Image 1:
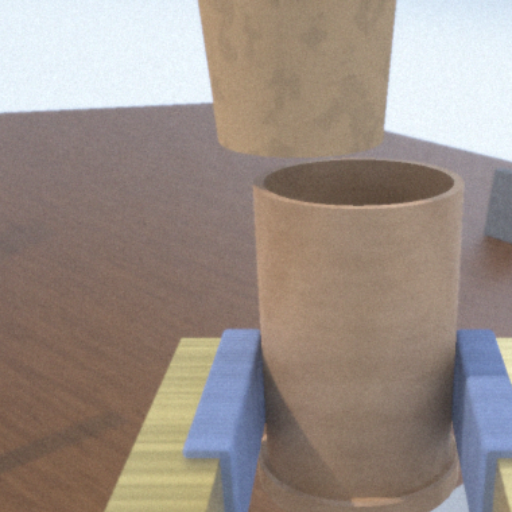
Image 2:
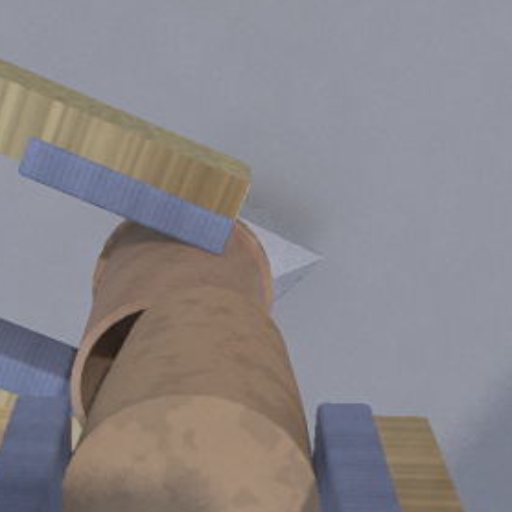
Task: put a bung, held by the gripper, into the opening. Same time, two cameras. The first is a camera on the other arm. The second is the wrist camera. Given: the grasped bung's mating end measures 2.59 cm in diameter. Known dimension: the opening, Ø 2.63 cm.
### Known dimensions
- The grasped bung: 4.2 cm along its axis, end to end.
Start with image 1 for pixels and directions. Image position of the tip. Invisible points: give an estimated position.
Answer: (301, 138)
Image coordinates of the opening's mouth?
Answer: (358, 180)
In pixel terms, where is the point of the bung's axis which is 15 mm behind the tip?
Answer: (298, 21)
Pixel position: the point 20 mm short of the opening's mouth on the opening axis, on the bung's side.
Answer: (358, 25)
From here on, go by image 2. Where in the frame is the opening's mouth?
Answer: (171, 392)
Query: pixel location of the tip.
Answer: (205, 365)
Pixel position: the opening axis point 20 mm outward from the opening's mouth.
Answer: (164, 455)
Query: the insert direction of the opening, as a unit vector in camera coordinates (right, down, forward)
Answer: [0.01, -0.45, 0.89]
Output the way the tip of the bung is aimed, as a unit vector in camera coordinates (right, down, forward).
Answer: [0.03, -0.45, 0.89]
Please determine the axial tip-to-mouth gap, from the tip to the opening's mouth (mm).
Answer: 5.3 mm
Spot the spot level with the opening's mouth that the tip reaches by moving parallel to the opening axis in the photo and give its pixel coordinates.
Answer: (206, 351)
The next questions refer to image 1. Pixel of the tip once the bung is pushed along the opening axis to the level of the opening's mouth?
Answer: (302, 176)
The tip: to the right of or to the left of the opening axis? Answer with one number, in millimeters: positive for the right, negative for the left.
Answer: -7.8
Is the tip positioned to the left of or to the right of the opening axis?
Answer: Left
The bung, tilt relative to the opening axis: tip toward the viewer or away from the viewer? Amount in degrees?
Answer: Away, 1 degree
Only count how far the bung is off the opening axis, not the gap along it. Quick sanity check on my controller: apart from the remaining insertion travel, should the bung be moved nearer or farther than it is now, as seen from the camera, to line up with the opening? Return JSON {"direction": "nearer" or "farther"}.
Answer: {"direction": "nearer"}
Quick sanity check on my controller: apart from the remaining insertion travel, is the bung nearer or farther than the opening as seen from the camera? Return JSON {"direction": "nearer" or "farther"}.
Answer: {"direction": "farther"}
